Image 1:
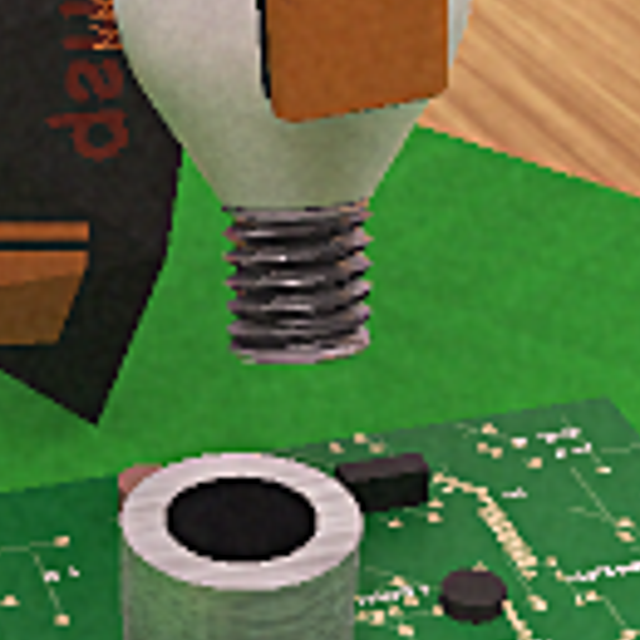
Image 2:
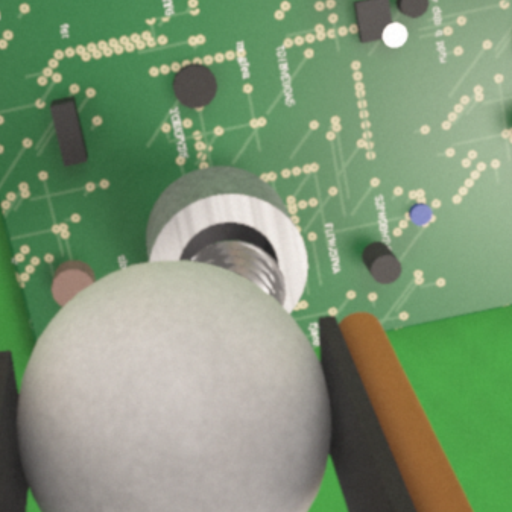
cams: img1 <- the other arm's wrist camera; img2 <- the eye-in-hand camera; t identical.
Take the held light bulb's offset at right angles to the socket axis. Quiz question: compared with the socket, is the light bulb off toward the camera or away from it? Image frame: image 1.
Away from it
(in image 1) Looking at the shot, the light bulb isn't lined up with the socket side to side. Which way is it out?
Right
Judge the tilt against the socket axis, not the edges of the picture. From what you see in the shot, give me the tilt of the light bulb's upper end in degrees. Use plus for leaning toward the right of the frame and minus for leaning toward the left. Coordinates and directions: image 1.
-4°
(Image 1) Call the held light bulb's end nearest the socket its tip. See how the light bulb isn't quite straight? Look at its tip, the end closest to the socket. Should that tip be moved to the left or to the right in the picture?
Left
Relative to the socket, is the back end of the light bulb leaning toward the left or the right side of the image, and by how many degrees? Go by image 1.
Toward the left side, 4 degrees
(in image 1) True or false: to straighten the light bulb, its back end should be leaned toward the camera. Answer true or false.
true
